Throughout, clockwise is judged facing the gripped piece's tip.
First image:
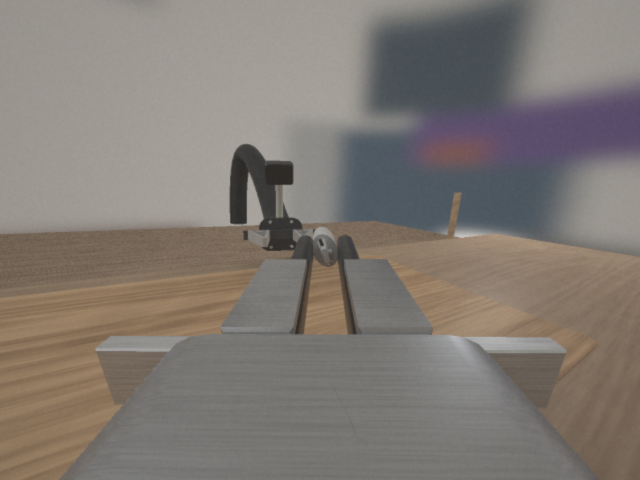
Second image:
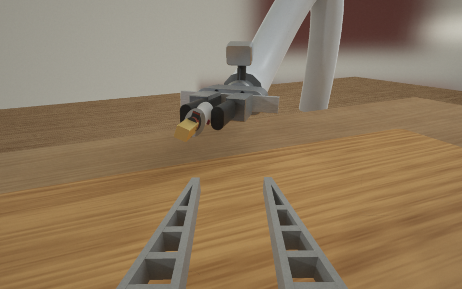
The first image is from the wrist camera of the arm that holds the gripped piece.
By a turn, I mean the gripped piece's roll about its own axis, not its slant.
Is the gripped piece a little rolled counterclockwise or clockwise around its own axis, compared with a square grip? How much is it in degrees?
20.1° clockwise
